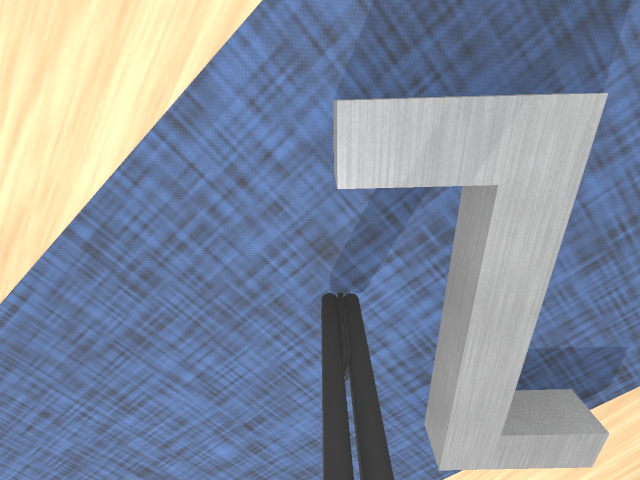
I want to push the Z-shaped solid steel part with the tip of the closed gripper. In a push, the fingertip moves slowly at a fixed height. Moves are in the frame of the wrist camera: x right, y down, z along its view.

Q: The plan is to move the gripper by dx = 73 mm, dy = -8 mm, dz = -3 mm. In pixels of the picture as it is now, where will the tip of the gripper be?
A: [532, 284]

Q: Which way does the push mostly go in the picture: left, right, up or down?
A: right

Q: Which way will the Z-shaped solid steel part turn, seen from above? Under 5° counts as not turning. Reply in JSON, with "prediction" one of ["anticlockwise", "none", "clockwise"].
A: {"prediction": "clockwise"}
